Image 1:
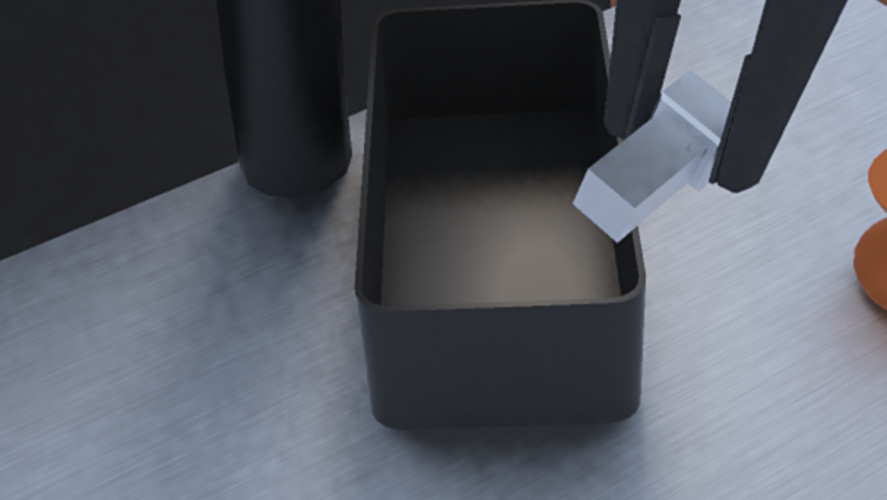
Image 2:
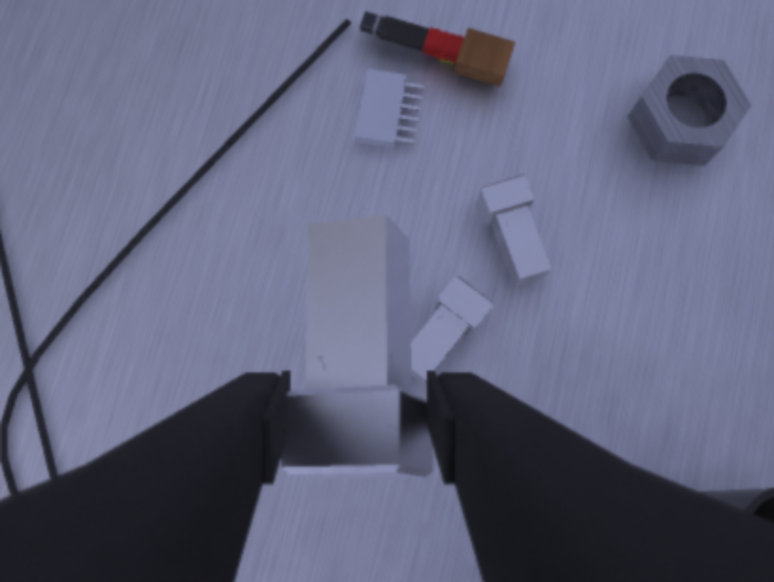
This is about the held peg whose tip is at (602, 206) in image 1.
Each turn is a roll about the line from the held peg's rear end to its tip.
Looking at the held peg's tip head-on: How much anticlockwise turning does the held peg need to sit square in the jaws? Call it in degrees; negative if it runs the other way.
20
